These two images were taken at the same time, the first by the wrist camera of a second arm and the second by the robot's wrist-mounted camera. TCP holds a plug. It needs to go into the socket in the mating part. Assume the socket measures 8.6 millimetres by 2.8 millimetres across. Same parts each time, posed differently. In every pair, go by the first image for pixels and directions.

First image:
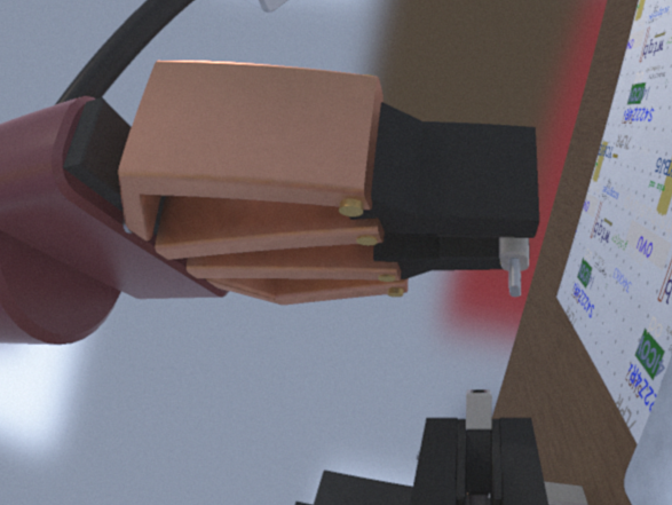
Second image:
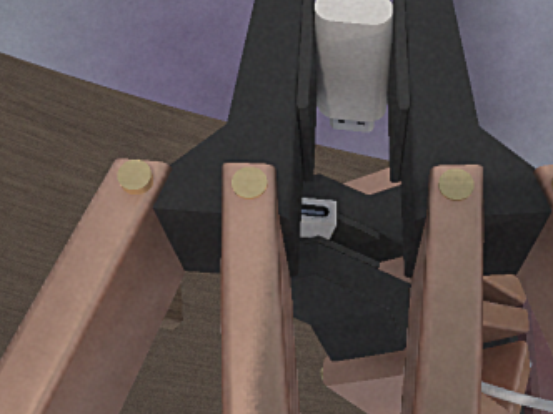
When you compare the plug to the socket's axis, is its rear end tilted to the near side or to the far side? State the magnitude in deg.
Far side, 10.9°

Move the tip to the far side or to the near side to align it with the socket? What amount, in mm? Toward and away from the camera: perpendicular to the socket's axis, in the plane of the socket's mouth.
Far side, 4 mm

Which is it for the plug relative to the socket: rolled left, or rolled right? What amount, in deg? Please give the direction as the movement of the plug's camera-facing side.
Left, 6.4°
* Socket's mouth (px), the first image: (478, 391)
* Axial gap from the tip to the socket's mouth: 23 mm

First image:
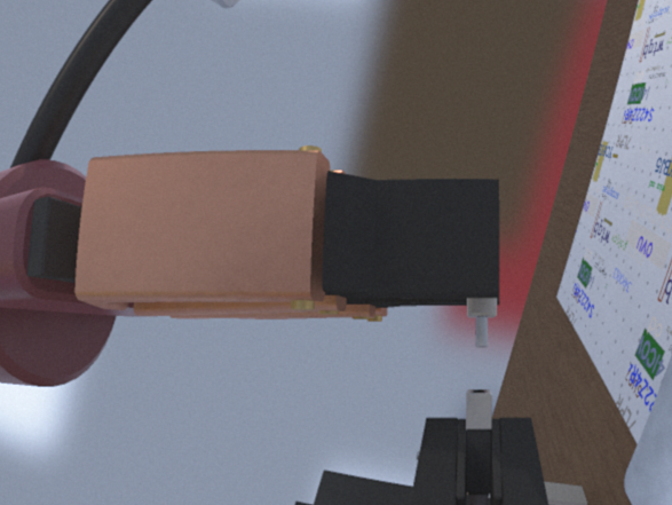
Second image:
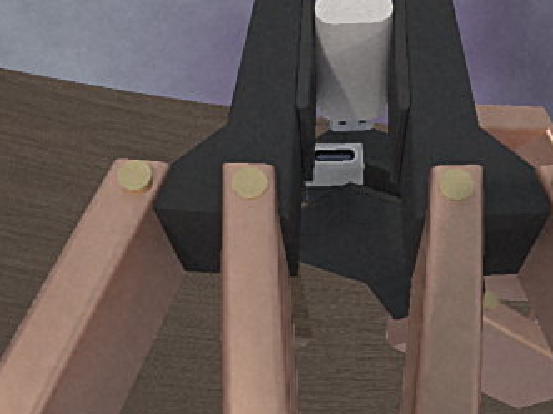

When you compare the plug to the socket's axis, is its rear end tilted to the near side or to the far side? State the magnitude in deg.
0.0°

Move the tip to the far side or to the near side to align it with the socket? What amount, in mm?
Far side, 4 mm

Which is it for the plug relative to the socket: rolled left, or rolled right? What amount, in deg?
Right, 1.7°
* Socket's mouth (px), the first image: (478, 391)
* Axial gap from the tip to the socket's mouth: 10 mm

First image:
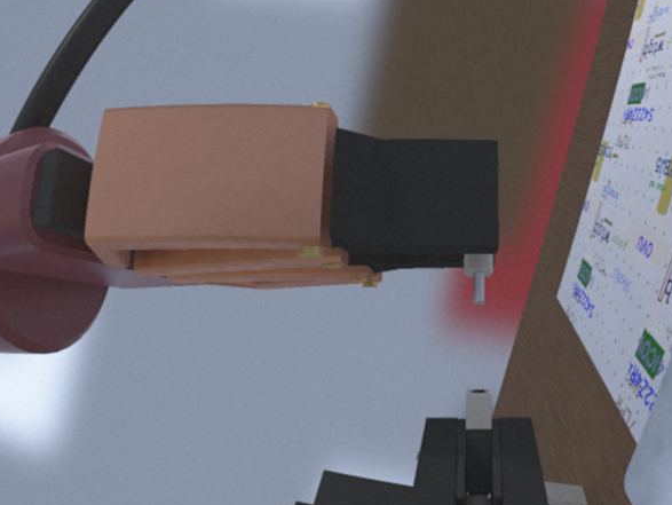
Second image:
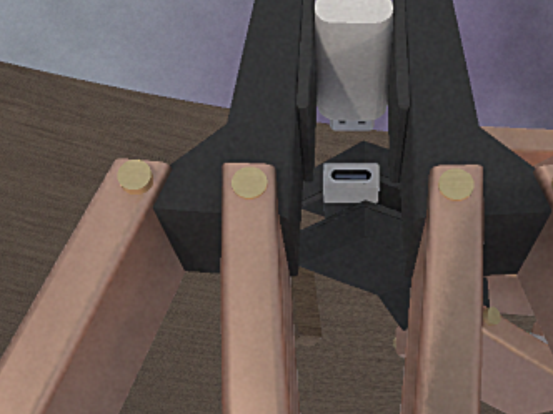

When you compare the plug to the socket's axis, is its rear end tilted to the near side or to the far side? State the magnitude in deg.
0.0°

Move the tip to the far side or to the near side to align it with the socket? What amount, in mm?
0 mm

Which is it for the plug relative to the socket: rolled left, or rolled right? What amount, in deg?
0.0°
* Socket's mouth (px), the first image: (478, 391)
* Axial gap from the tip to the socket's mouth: 21 mm

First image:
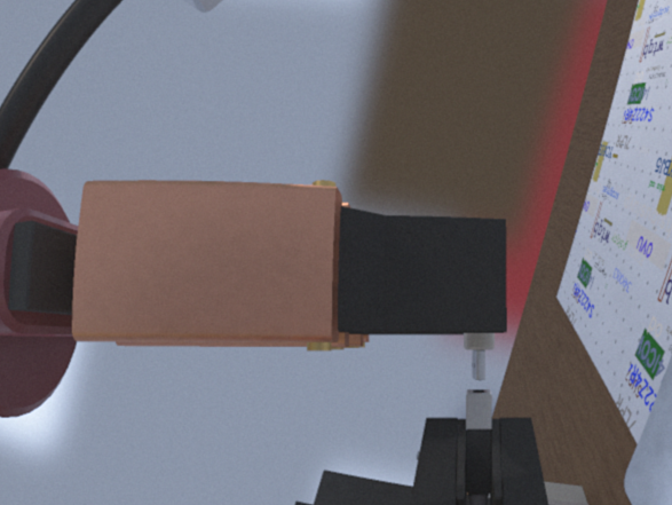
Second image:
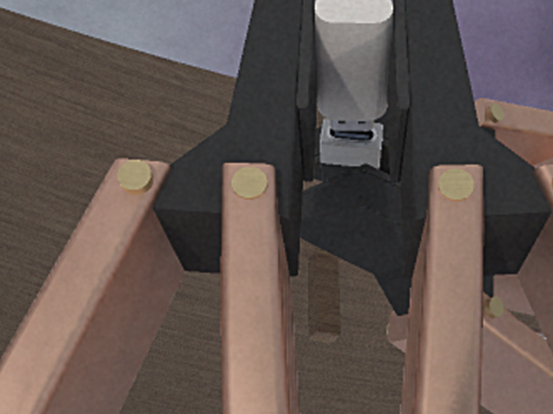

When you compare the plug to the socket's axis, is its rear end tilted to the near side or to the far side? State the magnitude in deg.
0.0°

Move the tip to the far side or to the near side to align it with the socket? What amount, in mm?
0 mm

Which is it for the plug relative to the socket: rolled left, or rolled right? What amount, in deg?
Right, 5.9°
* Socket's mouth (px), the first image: (478, 391)
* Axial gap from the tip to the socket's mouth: 3 mm
